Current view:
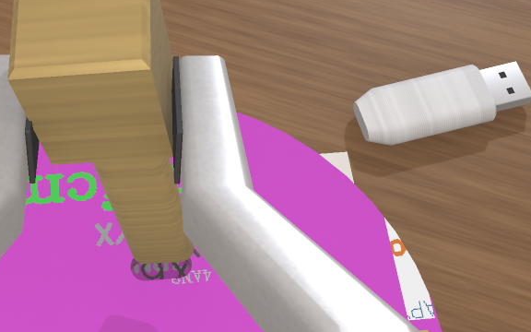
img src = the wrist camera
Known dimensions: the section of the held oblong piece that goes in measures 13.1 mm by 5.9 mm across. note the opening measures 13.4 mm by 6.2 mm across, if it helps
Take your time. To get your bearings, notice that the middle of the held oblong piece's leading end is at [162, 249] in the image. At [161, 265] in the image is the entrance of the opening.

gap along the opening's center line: 10 mm

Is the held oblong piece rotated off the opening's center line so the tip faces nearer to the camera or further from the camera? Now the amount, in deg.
further, 1.4 degrees

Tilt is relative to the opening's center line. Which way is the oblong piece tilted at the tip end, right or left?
Right

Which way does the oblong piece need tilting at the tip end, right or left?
Left
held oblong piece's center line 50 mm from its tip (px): [126, 145]
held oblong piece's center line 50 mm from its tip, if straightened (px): [172, 142]

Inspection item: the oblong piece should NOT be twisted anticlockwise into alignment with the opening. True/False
False
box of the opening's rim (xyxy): [130, 250, 191, 280]
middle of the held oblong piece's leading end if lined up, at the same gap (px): [162, 249]
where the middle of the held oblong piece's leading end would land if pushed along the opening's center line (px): [161, 265]
